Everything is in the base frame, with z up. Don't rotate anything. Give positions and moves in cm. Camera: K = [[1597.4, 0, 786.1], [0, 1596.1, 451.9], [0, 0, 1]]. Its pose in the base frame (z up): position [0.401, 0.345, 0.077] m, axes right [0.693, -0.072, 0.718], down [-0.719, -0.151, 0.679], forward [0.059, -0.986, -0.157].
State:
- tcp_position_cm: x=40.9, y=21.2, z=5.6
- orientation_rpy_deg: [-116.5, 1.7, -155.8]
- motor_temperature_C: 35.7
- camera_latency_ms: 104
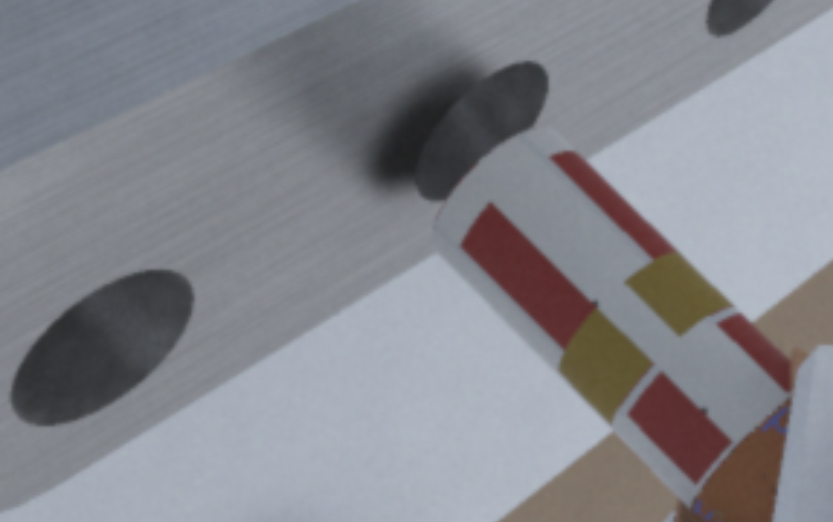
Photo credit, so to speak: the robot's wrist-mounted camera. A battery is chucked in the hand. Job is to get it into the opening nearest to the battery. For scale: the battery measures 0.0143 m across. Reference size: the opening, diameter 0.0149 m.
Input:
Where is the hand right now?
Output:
x=40.9, y=21.2, z=5.6
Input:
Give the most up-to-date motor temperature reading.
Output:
35.7 C
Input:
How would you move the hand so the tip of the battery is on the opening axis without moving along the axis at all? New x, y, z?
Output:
x=41.2, y=21.3, z=5.6
